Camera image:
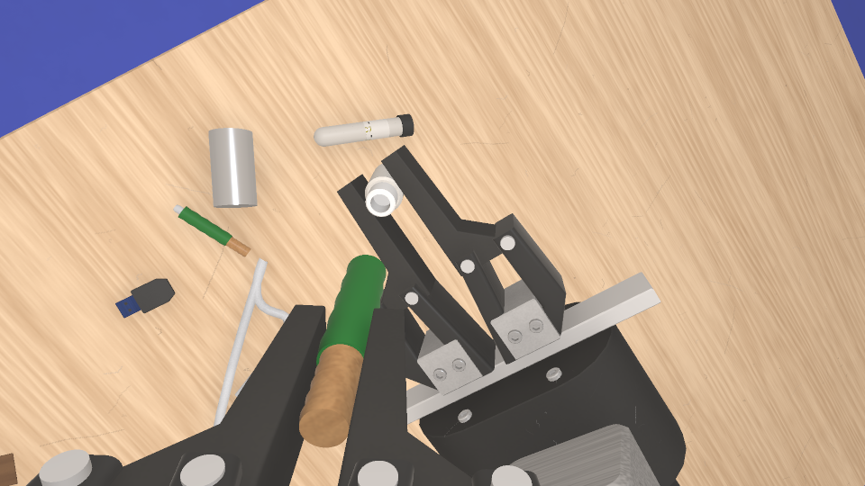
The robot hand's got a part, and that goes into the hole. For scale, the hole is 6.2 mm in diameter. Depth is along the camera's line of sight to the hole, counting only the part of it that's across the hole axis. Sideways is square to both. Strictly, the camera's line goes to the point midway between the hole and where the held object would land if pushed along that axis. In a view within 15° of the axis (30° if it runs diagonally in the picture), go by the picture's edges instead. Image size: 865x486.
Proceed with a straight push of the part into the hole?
Not yet. Tilt the part's back end 5 deg farther from the camera, pivoting on its tip. Shift the part 3 mm left and 4 mm closer to the camera. Then guide it straight in.
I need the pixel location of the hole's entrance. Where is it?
(380, 203)
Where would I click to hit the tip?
(369, 263)
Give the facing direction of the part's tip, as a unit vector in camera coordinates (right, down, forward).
[-0.01, -0.38, 0.92]
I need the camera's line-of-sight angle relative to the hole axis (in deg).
24 deg
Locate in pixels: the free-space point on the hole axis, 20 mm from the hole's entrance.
(369, 230)
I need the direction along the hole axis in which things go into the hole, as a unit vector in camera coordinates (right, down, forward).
[0.05, -0.44, 0.89]
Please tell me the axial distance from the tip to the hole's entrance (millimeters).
30 mm
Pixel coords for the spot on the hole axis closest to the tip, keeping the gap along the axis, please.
(363, 246)
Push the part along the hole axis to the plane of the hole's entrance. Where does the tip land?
(384, 218)
